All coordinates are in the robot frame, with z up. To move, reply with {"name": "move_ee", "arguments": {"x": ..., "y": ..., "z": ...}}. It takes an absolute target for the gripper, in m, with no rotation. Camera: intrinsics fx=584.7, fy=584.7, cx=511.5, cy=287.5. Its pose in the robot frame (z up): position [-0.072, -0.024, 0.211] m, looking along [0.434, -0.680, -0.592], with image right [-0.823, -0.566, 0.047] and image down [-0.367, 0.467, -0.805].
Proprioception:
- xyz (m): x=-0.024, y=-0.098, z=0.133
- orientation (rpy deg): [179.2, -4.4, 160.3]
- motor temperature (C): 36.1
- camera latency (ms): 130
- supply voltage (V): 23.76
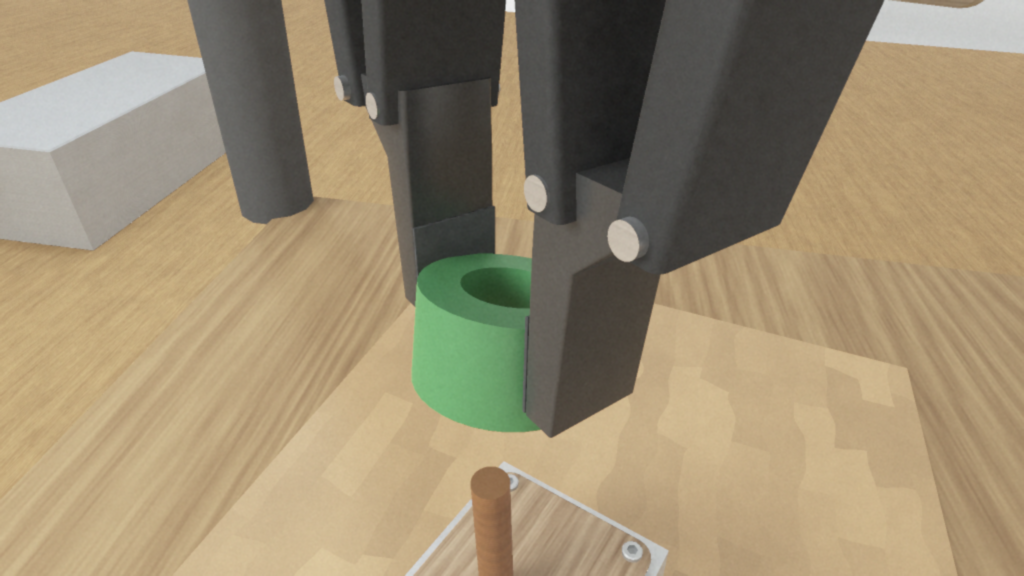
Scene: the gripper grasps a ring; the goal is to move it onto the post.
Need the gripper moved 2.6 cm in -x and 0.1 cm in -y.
{"name": "move_ee", "arguments": {"x": -0.050, "y": -0.099, "z": 0.133}}

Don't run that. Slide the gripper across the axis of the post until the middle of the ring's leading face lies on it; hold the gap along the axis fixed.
{"name": "move_ee", "arguments": {"x": -0.024, "y": -0.092, "z": 0.133}}
